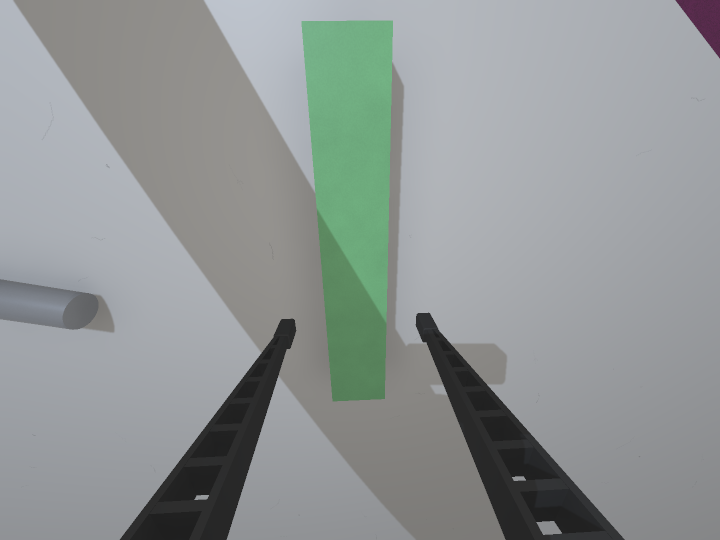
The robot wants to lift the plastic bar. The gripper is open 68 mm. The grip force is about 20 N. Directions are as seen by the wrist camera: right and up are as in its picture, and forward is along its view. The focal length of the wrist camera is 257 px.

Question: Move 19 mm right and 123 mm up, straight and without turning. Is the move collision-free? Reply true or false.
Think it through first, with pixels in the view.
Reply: Path of the gripper's tip: (356, 322) to (388, 106)
Height above the table: 67 mm to 22 mm
After 102 mm, a finger hits the plastic bar at (320, 138).
Answer: false

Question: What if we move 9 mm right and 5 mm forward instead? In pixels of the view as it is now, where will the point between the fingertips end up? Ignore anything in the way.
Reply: (372, 320)

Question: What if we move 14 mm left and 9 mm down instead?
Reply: (332, 337)

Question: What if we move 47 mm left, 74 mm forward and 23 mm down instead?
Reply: (302, 331)

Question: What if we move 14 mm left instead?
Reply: (331, 322)

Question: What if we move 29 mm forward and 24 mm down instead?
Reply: (356, 349)

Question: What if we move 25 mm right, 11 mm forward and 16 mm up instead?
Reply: (397, 291)

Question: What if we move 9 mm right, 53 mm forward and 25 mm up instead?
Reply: (368, 275)
